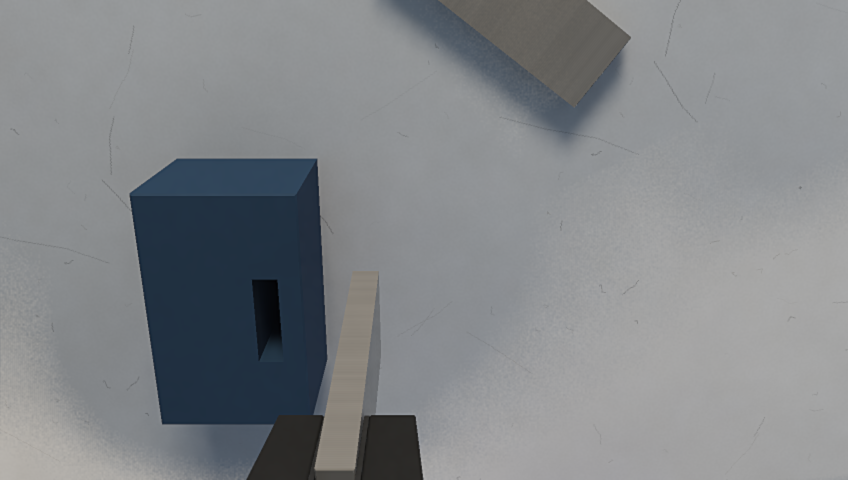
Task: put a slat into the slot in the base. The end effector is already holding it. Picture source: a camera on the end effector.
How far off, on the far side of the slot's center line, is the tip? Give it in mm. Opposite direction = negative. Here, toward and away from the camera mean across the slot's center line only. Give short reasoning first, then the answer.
Tip at (367, 313), slot at (268, 321)
Gap along the axis ≈ 7.7 mm
Pushed straight in, it lands at (369, 299)
Its miss has a component of 50.7 px towards the camera
Scale that way ≈ 3.78 px/mm
Offset = 50.7 / 3.78 = 13.4 mm
Answer: -13.4

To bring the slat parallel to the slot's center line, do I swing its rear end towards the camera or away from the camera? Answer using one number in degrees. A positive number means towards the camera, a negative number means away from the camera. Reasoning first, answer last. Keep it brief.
If it were straight, the slat would be seen about 26° from end-on
It's seen about 30° from end-on
Its rear end leans 30 - 26 = 4° away from the camera, so its tip points towards the camera
Answer: 4

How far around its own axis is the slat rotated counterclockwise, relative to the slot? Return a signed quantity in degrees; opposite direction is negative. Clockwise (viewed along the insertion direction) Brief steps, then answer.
Across its tip, its midline runs from (354, 313) to (380, 313)
Matched to the slot, that would run from (354, 313) to (380, 313)
So it's rolled about 0°
Answer: 0

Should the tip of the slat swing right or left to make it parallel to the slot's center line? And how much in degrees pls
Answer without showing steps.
right, 1°

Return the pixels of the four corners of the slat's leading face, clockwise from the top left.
(352, 270), (378, 270), (381, 353), (356, 353)

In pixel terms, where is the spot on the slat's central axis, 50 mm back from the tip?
(346, 464)

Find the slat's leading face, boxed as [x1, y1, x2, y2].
[352, 270, 381, 353]

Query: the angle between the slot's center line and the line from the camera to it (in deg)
29°

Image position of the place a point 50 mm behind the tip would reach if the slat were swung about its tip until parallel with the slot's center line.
(345, 445)
